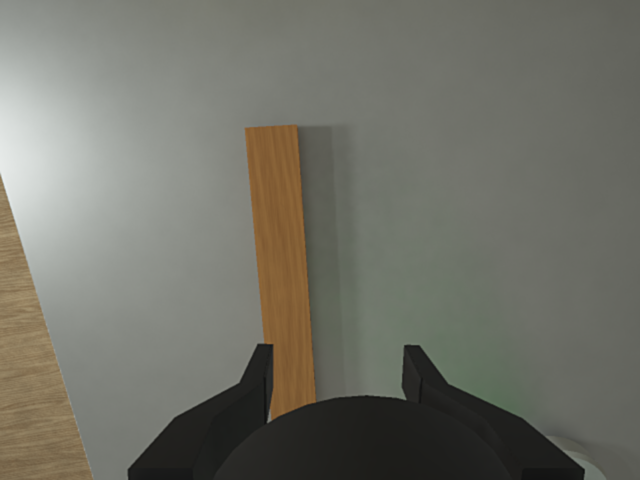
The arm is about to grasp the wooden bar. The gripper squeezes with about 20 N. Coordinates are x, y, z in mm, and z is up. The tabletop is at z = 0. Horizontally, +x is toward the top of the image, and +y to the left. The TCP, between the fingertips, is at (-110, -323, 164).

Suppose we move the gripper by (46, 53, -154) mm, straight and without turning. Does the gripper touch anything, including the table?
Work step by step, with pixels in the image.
Path of the gripper's tip: (338, 365) to (246, 194)
Height above the table: 164 mm to 10 mm
After 162 mm, a finger hits the wooden bar at (283, 187).
Answer: Yes.
